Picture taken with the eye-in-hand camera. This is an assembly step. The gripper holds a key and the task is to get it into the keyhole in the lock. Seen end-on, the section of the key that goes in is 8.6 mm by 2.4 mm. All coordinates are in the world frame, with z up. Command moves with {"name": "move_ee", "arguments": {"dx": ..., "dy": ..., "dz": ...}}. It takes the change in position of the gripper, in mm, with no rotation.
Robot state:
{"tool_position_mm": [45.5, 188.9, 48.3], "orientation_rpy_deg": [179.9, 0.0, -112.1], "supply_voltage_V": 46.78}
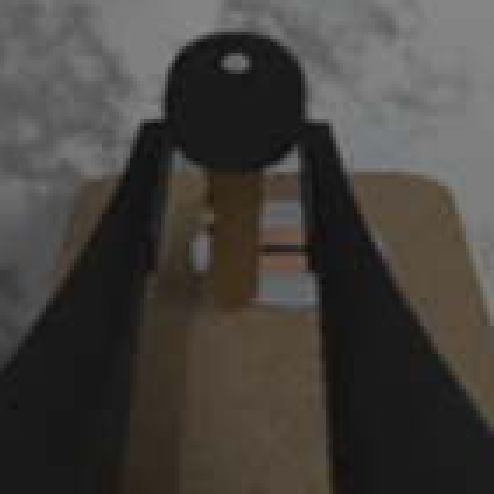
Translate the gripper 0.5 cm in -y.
{"name": "move_ee", "arguments": {"dx": 0.0, "dy": -5.0, "dz": 0.0}}
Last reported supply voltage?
46.78 V
